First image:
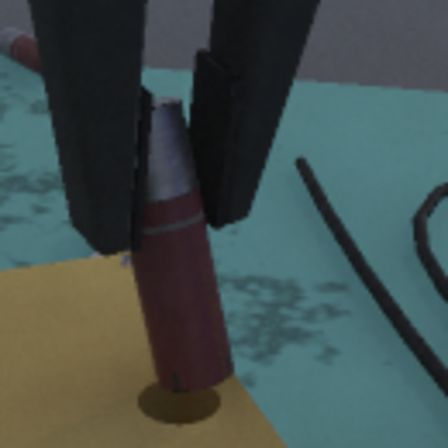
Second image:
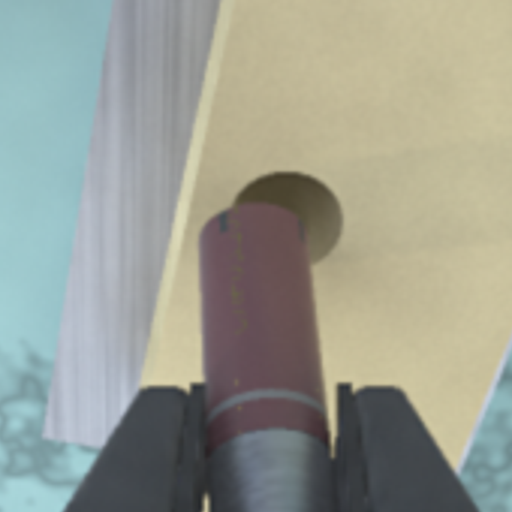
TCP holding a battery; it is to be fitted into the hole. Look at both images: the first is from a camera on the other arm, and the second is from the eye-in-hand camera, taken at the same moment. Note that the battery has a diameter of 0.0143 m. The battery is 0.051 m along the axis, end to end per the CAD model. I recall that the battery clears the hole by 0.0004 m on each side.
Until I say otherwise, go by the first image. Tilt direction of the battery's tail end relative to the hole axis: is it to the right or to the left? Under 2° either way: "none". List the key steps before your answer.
Tip at (196, 377)
30 mm back along its center line: (163, 219)
If it were straight, that would be at (198, 228)
The difference has a component of 35.6 px to the left
At about 5.86 px/mm, that's 35.6 / 5.86 = 6.1 mm
Its tail end leans asin(6.1 / 30) = 12° that way, so its tip points to the right
Final answer: left
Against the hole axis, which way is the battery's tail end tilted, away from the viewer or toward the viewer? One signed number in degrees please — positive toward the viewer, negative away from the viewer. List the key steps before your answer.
If it were straight, the battery would be seen about 57° from end-on
It's seen about 69° from end-on
Its tail end leans 69 - 57 = 12° away from the viewer, so its tip points toward the viewer
Final answer: -12
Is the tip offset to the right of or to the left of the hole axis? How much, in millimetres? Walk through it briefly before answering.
Tip at (196, 377), hole at (179, 400)
Gap along the axis ≈ 2.9 mm
Pushed straight in, it lands at (196, 390)
Its miss has a component of 16.8 px to the right
Scale that way ≈ 5.49 px/mm
Offset = 16.8 / 5.49 = 3.1 mm
Final answer: right, 3.1 mm
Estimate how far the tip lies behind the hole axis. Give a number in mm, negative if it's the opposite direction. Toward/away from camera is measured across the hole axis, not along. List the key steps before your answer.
The first image: tip at (196, 377), hole at (179, 400)
The second image: tip at (252, 240), hole at (285, 222)
Let g be the gap along the axis, d the offset away from the first image's camera, and s the offset to the right in the first image
s ≈ 3.1 mm
In the first image it looks 4.2 mm out along the axis: 0.82 g + 0.57 d - 0.01 s = 4.2
In the second image it looks -4.3 mm across the axis (right is positive): -0.56 d - 0.83 s = -4.3
Solving: g = 3.0 mm, d = 3.1 mm
Final answer: 3.1
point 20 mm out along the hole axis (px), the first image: (179, 304)
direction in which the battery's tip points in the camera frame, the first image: [0.18, 0.93, 0.31]
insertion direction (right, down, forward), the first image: [-0.03, 0.87, 0.49]
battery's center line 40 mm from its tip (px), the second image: (273, 506)
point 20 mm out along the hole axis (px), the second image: (287, 306)
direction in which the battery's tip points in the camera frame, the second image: [-0.06, -0.77, 0.63]
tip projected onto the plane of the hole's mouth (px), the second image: (253, 229)
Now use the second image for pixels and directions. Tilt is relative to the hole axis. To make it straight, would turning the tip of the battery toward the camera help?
No
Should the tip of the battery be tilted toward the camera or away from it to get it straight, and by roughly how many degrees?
Away from the camera, 16°
